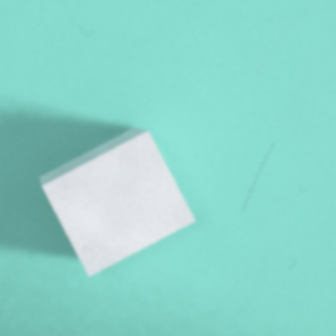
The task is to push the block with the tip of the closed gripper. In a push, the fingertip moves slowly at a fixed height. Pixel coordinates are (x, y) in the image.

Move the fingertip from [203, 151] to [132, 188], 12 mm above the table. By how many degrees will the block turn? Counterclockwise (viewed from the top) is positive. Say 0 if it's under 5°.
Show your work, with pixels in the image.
In the image, it goes mostly left.
The center of mass is at [113, 198].
The push's line passes through the center of mass.
Pushing left, through the center of mass, slides it with almost no turn.
Answer: 0
